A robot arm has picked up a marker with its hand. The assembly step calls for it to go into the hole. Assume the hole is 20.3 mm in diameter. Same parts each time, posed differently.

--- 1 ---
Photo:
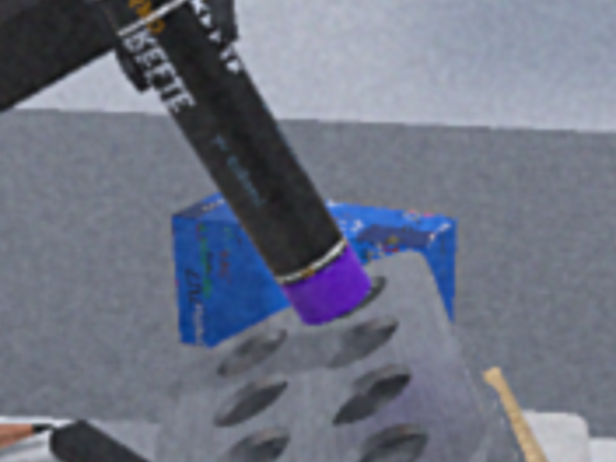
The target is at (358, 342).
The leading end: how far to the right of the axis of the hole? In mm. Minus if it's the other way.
0

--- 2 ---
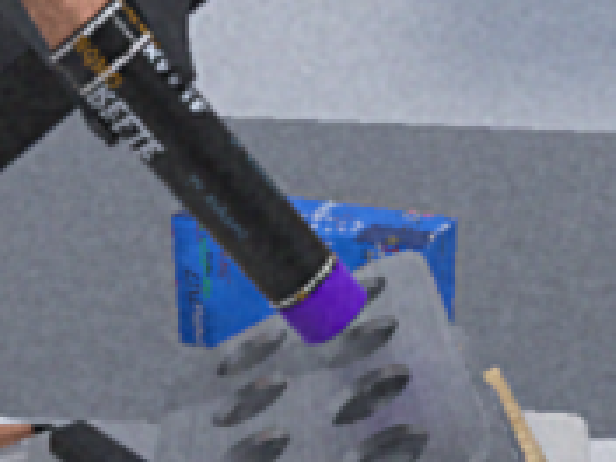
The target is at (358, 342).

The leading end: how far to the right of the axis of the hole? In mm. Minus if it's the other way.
-1

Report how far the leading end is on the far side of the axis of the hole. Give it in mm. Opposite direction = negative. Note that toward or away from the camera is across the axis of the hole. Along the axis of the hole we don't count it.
1

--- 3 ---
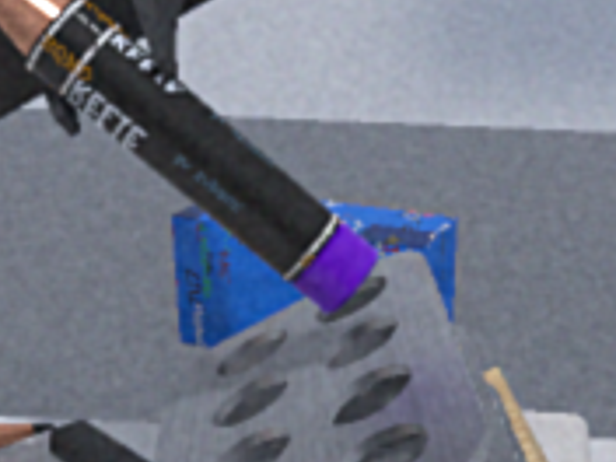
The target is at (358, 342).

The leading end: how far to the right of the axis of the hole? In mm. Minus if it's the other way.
6

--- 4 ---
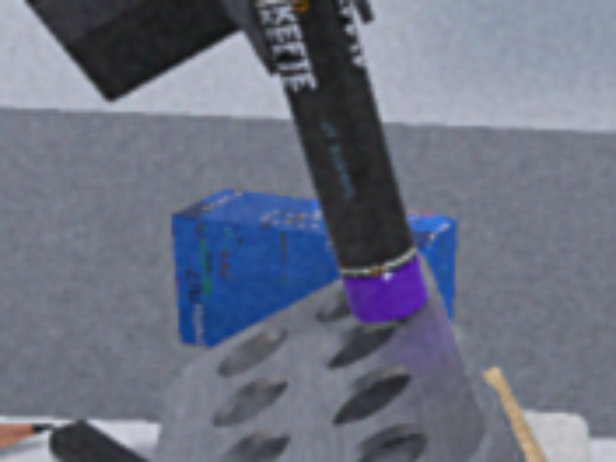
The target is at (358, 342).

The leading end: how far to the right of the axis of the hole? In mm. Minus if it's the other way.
10

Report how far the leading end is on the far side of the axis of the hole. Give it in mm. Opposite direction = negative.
3

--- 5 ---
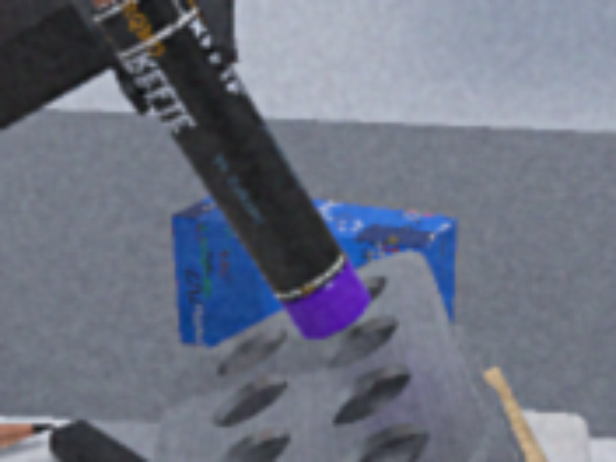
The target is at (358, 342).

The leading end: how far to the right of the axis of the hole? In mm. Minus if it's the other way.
-1

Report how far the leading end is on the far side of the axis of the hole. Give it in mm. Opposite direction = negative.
1

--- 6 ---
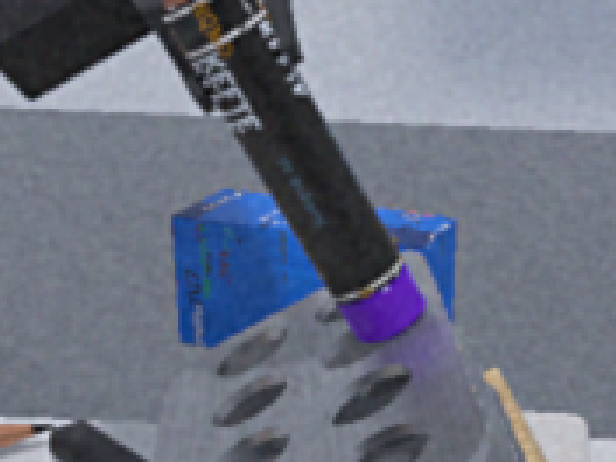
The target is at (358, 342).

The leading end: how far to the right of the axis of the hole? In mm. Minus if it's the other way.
9
